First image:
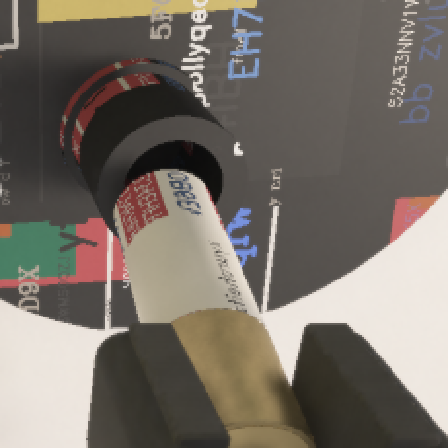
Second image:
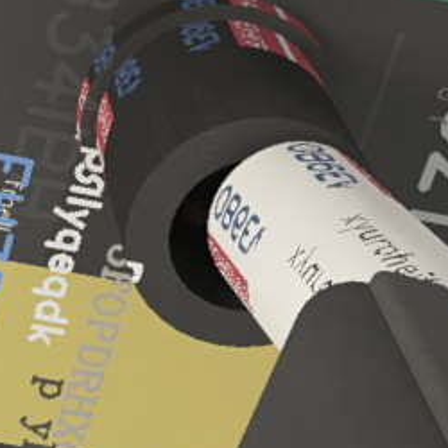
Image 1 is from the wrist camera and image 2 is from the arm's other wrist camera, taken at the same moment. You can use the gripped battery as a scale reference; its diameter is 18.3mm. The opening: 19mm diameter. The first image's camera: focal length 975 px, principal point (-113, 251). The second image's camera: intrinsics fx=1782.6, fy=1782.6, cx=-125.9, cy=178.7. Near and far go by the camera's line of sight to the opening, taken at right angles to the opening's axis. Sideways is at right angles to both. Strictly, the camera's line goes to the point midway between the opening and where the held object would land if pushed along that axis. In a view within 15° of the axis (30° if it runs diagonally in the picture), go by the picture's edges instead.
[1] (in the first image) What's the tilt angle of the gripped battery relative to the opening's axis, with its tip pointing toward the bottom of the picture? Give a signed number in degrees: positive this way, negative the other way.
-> -9
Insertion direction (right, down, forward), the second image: [0.00, -0.44, 0.90]
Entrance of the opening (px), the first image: (172, 187)
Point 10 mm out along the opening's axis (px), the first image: (187, 208)
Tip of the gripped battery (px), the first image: (162, 210)
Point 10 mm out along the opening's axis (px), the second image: (273, 281)
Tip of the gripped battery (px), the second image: (290, 221)
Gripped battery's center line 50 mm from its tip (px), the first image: (223, 392)
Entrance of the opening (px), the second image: (255, 236)
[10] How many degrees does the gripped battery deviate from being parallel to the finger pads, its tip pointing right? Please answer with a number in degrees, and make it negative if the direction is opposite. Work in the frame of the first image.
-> 3
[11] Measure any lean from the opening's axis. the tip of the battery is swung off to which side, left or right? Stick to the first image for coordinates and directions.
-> right
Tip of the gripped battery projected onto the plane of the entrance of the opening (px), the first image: (159, 205)
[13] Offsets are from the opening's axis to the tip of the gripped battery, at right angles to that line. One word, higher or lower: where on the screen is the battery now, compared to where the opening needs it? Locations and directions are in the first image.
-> lower
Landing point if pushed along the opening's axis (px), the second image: (286, 211)
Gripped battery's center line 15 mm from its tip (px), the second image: (337, 273)
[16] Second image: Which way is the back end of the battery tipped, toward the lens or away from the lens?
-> Toward the lens
